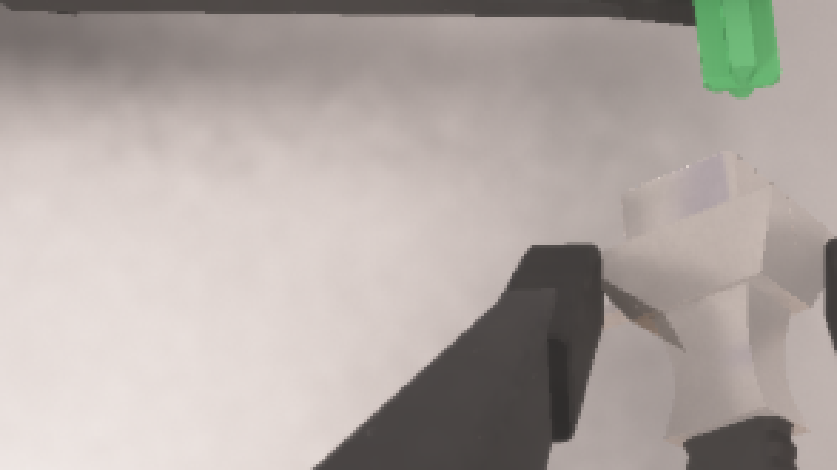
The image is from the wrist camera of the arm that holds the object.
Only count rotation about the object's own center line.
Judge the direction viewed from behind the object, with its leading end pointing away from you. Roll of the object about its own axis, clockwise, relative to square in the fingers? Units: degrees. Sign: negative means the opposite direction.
-30
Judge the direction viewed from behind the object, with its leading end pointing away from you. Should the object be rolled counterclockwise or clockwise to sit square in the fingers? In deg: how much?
30° clockwise
